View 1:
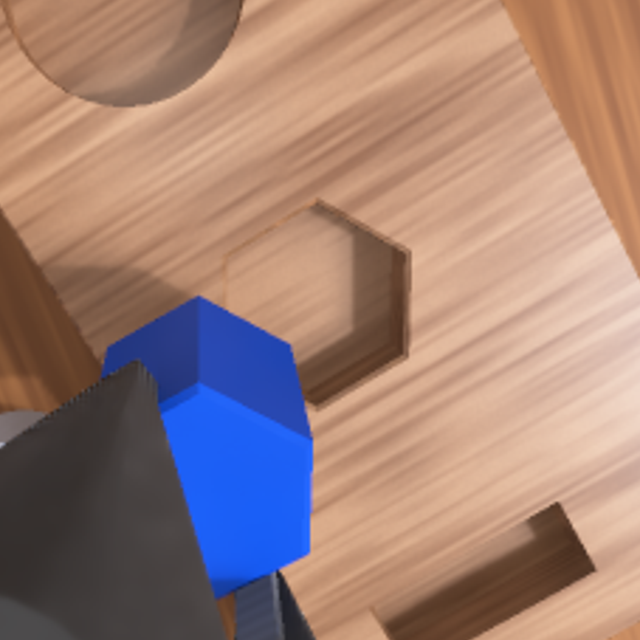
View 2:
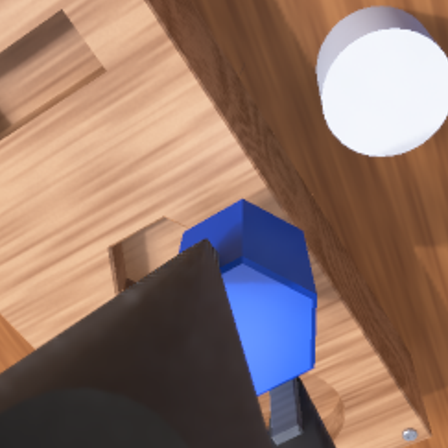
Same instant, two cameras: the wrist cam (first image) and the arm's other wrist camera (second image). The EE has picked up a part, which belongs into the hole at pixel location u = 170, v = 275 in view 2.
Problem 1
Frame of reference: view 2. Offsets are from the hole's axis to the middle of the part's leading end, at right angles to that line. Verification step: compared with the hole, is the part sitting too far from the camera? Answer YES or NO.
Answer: NO
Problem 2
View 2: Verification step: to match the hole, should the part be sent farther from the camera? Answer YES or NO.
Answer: YES
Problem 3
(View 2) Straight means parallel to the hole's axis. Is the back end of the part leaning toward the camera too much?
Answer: Yes
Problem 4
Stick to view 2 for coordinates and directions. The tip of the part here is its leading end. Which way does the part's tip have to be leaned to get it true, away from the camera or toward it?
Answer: Toward
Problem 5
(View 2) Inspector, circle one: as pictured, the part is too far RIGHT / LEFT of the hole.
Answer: Right
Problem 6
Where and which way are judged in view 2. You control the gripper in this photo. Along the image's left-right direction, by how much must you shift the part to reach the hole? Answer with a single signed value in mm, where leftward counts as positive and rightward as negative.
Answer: +17.8 mm
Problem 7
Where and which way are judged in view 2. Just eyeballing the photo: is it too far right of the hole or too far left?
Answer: It's too far right.
